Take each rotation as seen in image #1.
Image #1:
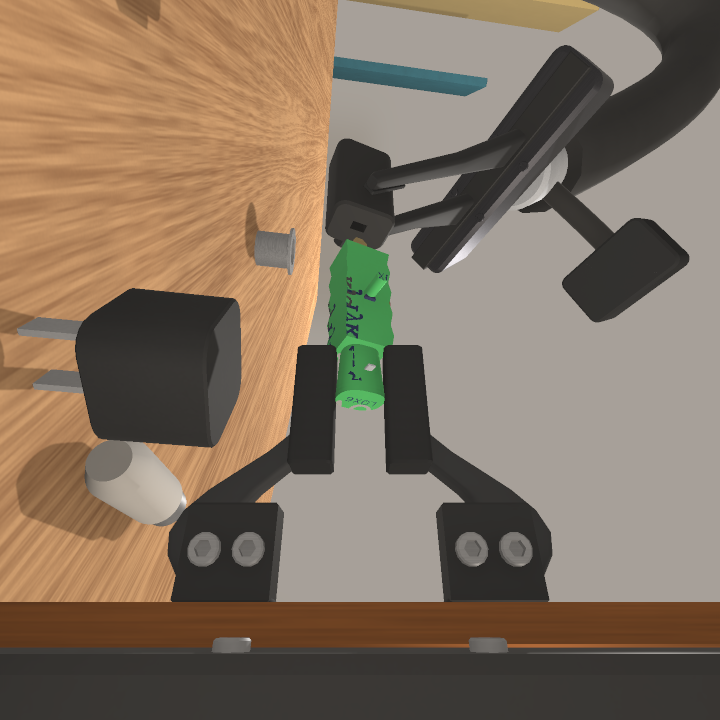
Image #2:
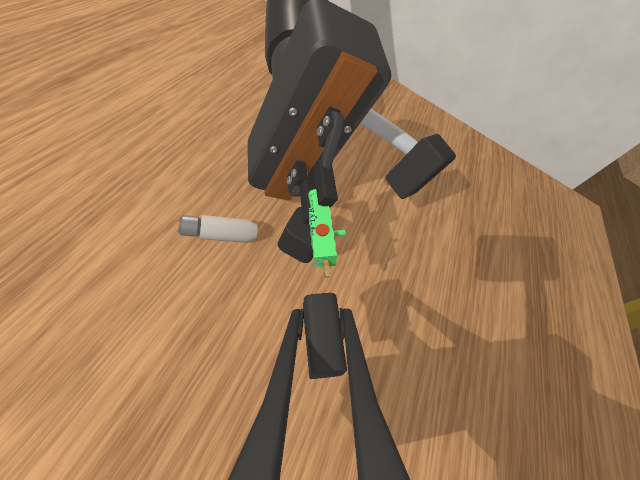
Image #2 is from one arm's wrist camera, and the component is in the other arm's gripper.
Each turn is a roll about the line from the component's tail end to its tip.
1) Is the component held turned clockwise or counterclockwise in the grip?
clockwise
